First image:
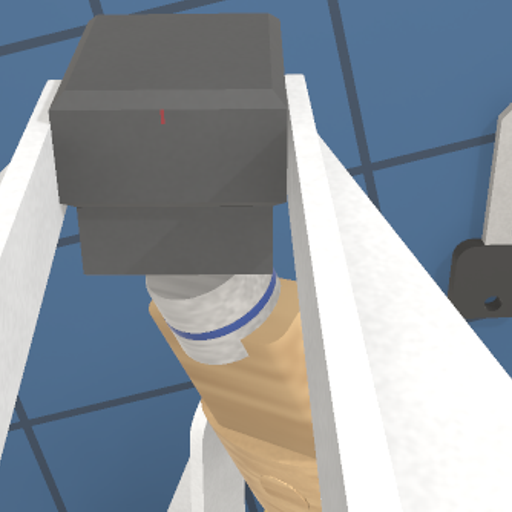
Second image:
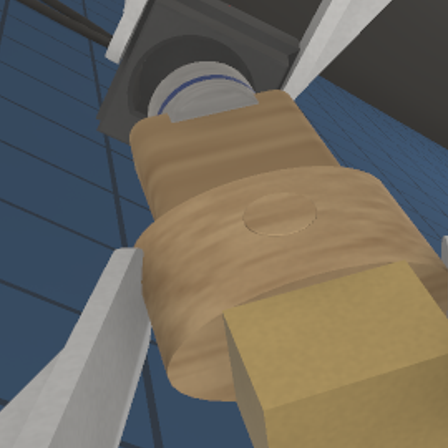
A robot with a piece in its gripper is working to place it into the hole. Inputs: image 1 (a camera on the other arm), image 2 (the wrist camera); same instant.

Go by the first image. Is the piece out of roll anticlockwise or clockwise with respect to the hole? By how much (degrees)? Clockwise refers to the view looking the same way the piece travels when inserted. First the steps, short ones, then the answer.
Across its tip, its midline runs from (173, 288) to (223, 221)
Matched to the hole, that would run from (197, 287) to (200, 224)
So it's rolled about 34° anticlockwise
So: Anticlockwise, 34°
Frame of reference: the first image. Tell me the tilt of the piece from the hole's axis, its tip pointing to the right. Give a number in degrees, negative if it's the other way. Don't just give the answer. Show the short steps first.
Tip at (199, 254)
30 mm back along its center line: (282, 402)
If it were straight, that would be at (206, 427)
The difference has a component of 77.2 px to the right
At about 7.0 px/mm, that's 77.2 / 7.0 = 11.0 mm
Its rear end leans asin(11.0 / 30) = 22° that way, so its tip points to the left
So: -22
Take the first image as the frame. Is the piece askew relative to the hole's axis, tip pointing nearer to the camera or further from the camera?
Nearer
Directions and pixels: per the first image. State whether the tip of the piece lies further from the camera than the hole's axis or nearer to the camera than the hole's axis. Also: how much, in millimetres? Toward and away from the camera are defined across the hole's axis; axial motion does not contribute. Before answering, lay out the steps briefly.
The first image: tip at (199, 254), hole at (184, 222)
The second image: tip at (201, 109), hole at (192, 98)
Let g be the gap along the axis, d the offset away from the first image's camera, and s the offset to the right in the first image
s ≈ 1.7 mm
In the first image it looks 4.2 mm out along the axis: 0.82 g - 0.57 d + 0.01 s = 4.2
In the second image it looks 1.0 mm out along the axis: 0.22 g + 0.96 d + 0.18 s = 1.0
Solving: g = 4.8 mm, d = -0.4 mm
So: Nearer, 0.4 mm
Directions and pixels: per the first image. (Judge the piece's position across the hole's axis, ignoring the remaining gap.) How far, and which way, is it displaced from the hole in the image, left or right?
1.7 mm right
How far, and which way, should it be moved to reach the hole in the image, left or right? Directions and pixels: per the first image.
1.7 mm left
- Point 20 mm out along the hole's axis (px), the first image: (190, 345)
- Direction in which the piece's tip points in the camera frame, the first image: [-0.38, -0.81, -0.44]
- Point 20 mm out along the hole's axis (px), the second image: (180, 131)
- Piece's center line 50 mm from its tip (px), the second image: (313, 319)
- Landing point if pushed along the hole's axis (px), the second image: (203, 102)
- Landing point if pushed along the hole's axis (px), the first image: (197, 223)
